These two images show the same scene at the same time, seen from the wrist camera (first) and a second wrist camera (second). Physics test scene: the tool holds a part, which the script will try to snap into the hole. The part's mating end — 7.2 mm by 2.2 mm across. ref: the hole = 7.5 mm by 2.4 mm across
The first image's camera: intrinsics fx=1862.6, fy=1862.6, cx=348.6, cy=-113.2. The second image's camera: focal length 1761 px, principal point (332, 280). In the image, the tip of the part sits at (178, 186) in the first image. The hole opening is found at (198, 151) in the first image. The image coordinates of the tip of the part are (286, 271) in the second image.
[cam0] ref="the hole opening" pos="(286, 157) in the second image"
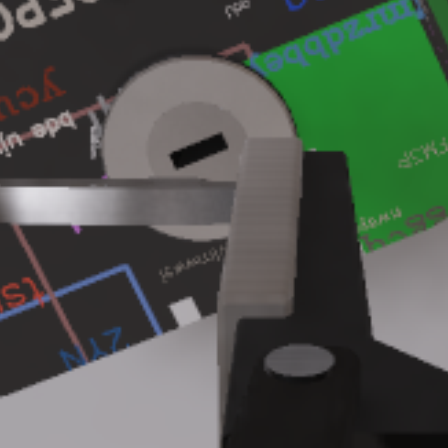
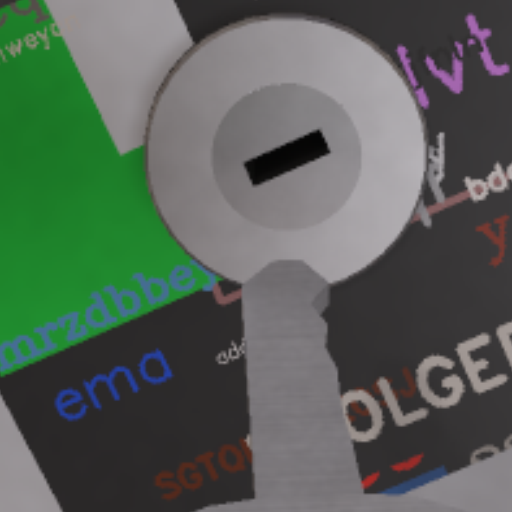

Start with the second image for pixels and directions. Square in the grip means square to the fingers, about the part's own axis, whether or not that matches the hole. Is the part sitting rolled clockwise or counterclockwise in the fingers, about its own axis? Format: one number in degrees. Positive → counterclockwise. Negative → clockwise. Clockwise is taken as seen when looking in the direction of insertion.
-1
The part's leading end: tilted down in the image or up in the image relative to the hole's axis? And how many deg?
up, 21°
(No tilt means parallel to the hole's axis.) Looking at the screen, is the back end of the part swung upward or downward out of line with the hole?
downward
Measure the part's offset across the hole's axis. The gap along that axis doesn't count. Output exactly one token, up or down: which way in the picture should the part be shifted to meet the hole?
up
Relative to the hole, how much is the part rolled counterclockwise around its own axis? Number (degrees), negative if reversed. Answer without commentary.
-23
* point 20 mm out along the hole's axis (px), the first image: (179, 215)
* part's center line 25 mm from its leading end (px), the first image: (136, 194)
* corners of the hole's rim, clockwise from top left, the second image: (242, 162), (320, 128), (331, 152), (253, 186)
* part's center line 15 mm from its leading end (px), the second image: (300, 399)
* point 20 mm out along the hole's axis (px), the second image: (289, 211)
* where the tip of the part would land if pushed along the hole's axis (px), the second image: (284, 205)
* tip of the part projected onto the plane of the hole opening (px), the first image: (199, 119)
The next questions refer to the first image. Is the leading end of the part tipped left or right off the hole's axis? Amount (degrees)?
right, 9°
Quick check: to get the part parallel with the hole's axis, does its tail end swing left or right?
right
